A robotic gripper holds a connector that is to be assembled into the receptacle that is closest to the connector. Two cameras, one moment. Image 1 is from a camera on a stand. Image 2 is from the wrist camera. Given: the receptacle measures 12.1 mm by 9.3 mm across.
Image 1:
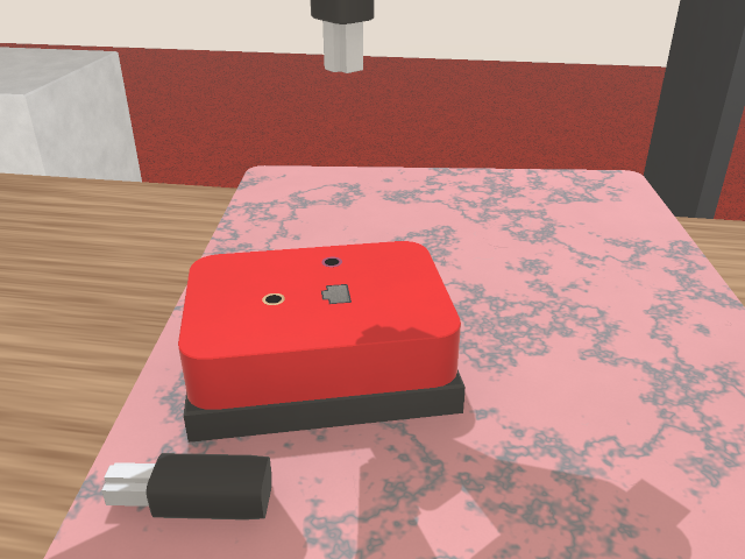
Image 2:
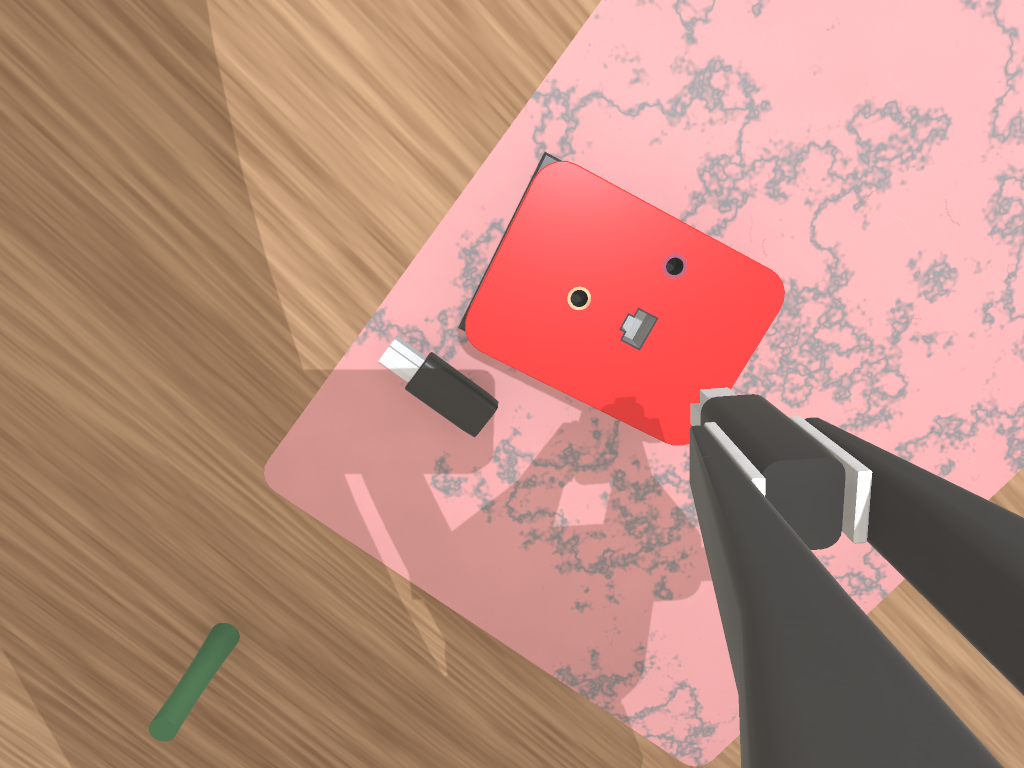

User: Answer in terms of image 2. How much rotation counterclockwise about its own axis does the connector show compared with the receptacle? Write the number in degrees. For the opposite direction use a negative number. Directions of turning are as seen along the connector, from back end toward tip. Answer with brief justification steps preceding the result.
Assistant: Across its tip, its midline runs from (694, 412) to (731, 410)
Matched to the receptacle, that would run from (697, 403) to (729, 419)
So it's rolled about 31° counterclockwise
=> 31

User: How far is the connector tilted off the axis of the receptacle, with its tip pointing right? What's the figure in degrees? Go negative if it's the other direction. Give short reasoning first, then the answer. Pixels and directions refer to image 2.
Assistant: Tip at (713, 411)
50 mm back along its center line: (800, 505)
If it were straight, that would be at (800, 505)
The difference has a component of 0.0 px right
At about 6.05 px/mm, that's 0.0 / 6.05 = 0.0 mm
Its back end leans asin(0.0 / 50) = 0° that way
=> 0

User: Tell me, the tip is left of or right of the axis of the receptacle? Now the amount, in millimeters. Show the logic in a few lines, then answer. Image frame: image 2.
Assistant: Tip at (713, 411), receptacle at (639, 329)
Gap along the axis ≈ 84.8 mm
Pushed straight in, it lands at (645, 338)
Its miss has a component of 6.9 px right
Scale that way ≈ 2.77 px/mm
Offset = 6.9 / 2.77 = 2.5 mm
=> 2.5 mm right

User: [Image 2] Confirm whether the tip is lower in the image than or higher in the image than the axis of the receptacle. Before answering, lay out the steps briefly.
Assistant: Tip at (713, 411), receptacle at (639, 329)
Gap along the axis ≈ 84.8 mm
Pushed straight in, it lands at (645, 338)
Its miss has a component of 9.7 px down in the image
Scale that way ≈ 2.73 px/mm
Offset = 9.7 / 2.73 = 3.6 mm
=> Lower

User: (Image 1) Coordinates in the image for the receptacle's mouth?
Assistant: (338, 293)

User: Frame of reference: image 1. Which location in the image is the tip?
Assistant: (343, 68)

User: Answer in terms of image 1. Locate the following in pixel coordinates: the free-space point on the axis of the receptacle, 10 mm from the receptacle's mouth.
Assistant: (337, 271)

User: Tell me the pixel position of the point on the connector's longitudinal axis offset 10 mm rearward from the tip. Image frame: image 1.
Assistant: (342, 35)

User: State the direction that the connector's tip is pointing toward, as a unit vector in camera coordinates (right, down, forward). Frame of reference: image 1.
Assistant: [0.00, 0.86, 0.51]

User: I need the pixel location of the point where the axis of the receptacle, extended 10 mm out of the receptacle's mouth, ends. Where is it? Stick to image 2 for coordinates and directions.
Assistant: (644, 334)

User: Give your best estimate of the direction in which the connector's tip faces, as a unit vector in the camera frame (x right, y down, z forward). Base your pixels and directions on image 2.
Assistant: [0.00, -0.27, 0.96]

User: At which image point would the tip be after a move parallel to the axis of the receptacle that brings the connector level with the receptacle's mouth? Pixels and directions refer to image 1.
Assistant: (349, 295)
